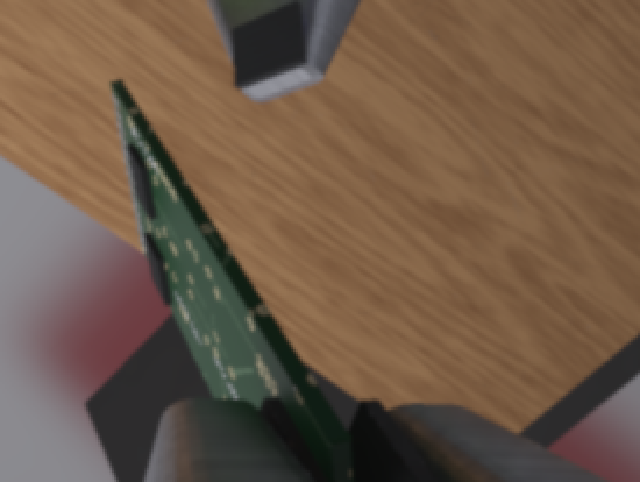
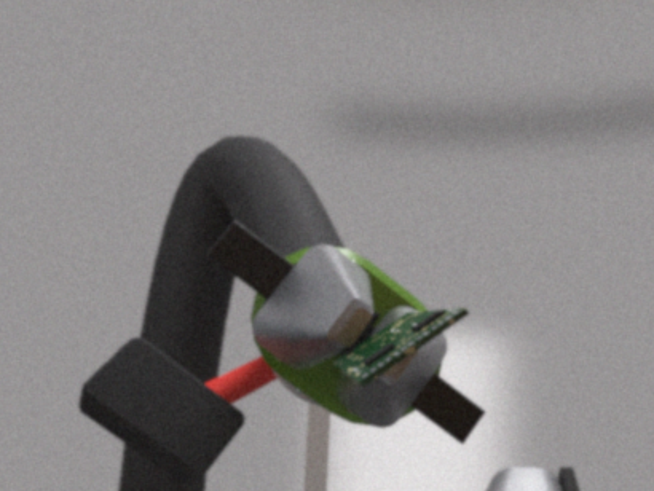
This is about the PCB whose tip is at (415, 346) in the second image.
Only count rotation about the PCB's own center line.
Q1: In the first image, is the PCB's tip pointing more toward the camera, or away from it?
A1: away
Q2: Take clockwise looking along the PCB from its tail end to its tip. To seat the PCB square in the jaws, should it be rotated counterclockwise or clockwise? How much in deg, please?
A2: 19 degrees clockwise
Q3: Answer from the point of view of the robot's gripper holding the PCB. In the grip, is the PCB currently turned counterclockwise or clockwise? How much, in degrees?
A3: 19 degrees counterclockwise
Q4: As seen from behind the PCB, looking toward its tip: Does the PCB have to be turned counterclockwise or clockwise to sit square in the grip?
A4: clockwise
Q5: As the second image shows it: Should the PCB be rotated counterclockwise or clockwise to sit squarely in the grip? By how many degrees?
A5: 19 degrees counterclockwise
